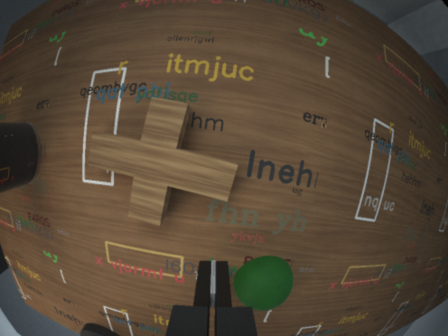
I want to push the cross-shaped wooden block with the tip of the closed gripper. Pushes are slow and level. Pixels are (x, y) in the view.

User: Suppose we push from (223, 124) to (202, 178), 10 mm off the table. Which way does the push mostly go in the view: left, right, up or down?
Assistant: down

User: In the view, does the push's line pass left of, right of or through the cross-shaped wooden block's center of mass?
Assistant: Right of it

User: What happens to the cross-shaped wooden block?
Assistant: It slides, and turns clockwise by about 25° (seen from above).
